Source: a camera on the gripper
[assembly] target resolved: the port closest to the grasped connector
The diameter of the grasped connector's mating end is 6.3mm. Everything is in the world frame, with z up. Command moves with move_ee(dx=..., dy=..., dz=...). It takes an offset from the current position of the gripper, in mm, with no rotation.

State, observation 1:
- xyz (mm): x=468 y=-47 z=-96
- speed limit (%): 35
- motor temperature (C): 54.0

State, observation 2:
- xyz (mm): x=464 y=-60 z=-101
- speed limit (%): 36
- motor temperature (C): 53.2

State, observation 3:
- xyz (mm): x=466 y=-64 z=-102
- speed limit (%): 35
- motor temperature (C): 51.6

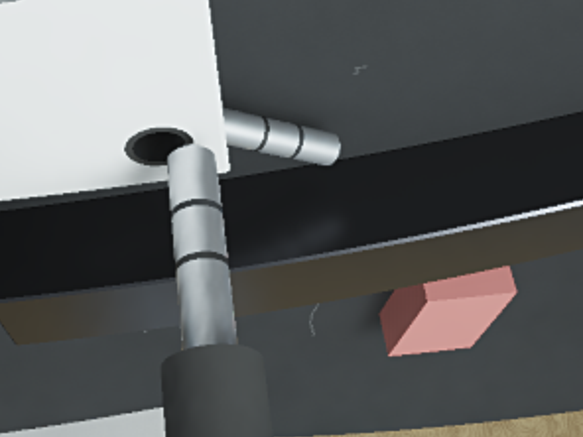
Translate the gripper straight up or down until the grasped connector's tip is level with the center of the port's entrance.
move_ee(dx=0, dy=0, dz=-2)
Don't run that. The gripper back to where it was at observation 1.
move_ee(dx=2, dy=17, dz=6)
